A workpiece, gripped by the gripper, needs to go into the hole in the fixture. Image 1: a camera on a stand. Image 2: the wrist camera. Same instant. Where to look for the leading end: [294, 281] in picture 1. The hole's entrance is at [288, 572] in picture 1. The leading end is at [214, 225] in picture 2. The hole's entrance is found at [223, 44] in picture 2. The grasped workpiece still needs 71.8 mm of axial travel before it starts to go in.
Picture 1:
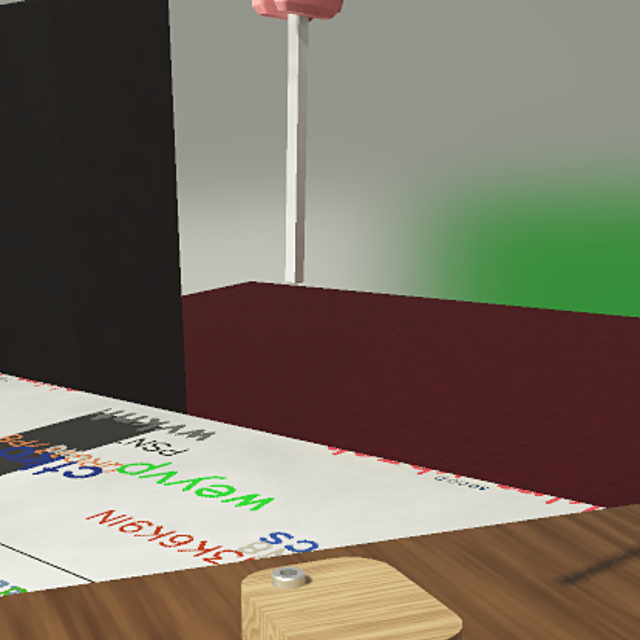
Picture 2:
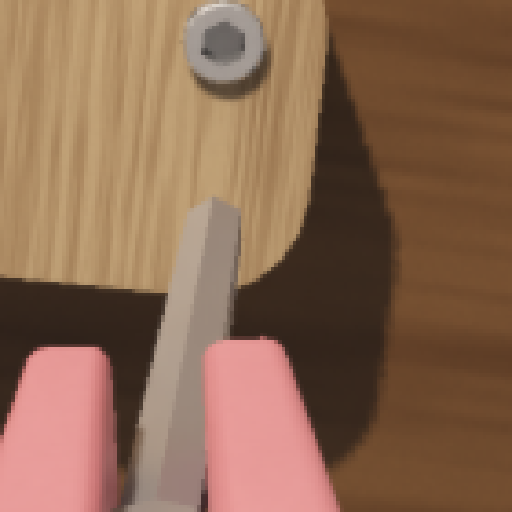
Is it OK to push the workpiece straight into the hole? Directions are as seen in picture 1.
No. Tilt the workpiece's rear end 3 degrees further from the camera, pivoting on its leading end. Roll it 8 degrees clockwise, as seen from its rear end. Shift the workpiece 2.1 mm to the left and 1.5 mm further from the camera. Then slide it straight in.
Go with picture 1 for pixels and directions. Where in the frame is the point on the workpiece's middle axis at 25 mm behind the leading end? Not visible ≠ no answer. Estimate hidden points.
[296, 165]
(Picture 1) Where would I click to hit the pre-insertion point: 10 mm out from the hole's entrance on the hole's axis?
[288, 535]
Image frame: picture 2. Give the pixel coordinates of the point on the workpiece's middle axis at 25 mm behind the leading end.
[198, 317]
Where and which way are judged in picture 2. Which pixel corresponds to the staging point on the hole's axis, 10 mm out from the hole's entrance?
[226, 61]
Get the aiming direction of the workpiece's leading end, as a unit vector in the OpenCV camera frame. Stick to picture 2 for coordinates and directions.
[0.06, -0.22, 0.97]
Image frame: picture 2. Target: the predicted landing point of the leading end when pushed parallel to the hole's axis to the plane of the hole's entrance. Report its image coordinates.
[201, 55]
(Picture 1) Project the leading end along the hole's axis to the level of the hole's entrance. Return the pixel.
[297, 574]
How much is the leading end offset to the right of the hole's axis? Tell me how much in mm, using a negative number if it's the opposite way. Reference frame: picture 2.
-2.3
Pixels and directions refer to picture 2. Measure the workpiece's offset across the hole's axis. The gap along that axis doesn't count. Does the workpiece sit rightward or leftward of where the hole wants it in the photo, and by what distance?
Leftward, 2.3 mm
